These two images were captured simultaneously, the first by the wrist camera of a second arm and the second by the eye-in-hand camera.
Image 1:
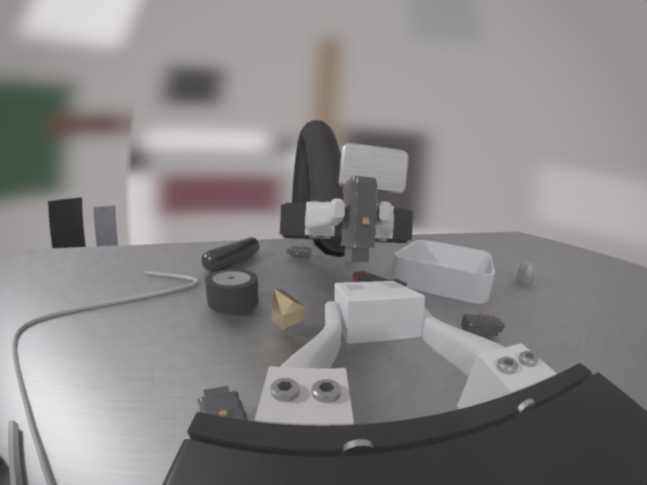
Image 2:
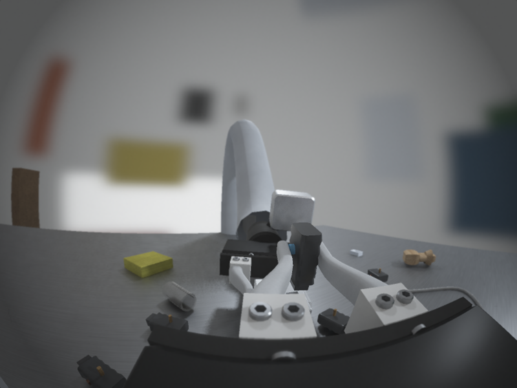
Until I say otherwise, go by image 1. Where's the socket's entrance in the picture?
(356, 287)
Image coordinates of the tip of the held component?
(356, 261)
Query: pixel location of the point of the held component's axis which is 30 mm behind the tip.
(359, 189)
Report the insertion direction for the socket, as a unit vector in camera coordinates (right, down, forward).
[0.00, 1.00, 0.02]
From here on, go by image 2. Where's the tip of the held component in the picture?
(297, 285)
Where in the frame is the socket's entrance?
(293, 297)
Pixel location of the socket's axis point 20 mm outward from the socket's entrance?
(300, 269)
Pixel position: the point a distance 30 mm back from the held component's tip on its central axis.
(305, 235)
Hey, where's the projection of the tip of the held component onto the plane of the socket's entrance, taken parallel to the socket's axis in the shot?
(294, 299)
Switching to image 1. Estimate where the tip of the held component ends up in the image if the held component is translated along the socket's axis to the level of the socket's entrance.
(356, 286)
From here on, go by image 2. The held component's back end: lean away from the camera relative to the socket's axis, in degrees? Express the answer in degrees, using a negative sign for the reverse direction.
-1
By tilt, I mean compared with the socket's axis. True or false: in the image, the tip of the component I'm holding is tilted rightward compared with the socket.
True
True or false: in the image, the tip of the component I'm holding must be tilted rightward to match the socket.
False
